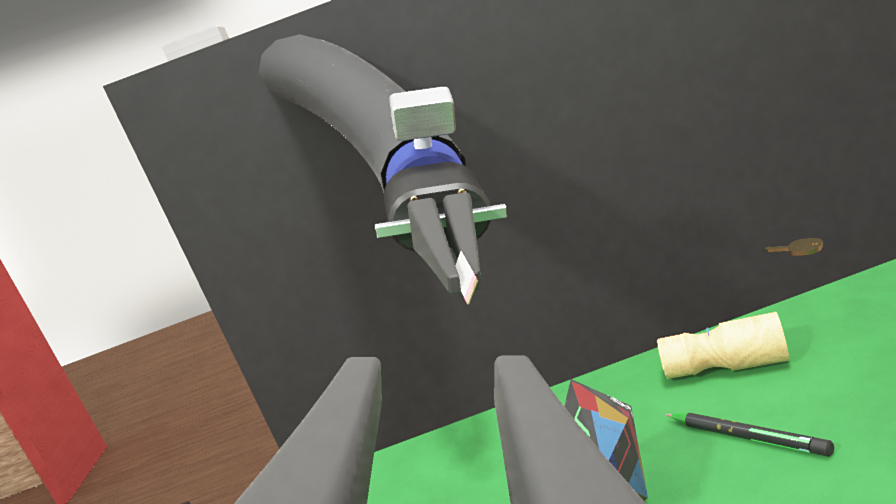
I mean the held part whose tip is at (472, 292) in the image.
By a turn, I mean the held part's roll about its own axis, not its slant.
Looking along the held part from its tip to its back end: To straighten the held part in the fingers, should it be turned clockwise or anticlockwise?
anticlockwise
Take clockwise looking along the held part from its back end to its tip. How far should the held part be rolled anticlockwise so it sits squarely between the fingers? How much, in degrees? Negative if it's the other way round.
-27
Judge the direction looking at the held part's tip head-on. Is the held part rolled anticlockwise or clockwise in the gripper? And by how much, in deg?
clockwise, 27°
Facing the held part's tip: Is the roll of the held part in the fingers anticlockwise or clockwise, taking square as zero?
clockwise
